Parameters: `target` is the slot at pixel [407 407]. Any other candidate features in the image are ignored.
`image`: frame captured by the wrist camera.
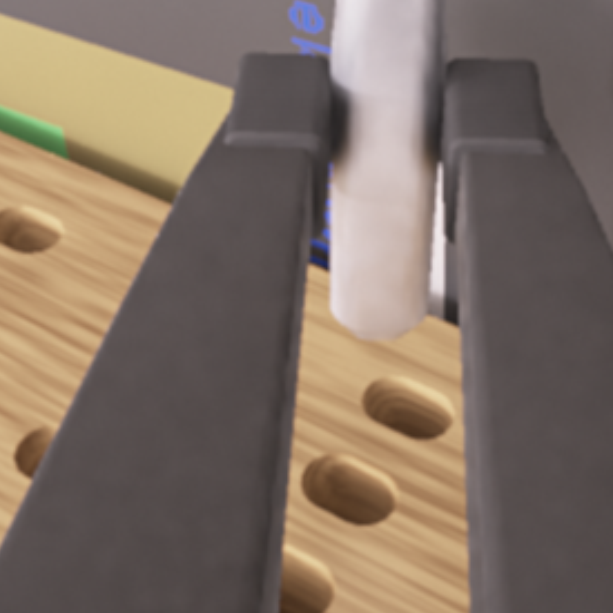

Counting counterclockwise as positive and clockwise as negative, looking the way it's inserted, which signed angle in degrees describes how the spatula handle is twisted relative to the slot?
29°
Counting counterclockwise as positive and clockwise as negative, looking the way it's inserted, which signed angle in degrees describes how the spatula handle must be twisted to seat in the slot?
-29°
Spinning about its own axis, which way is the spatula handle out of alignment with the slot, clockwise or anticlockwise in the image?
It's out anticlockwise.
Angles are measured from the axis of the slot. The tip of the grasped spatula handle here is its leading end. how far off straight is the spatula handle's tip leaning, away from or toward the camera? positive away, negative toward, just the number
+3°
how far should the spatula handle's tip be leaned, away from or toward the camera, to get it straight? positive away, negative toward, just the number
-3°
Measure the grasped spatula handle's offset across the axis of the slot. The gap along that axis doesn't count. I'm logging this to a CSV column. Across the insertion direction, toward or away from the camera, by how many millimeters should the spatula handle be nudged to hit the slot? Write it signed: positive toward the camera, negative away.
-8.2
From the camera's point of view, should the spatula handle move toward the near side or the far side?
Toward the far side.
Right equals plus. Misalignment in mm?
-4.3 mm
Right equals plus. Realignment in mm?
4.3 mm
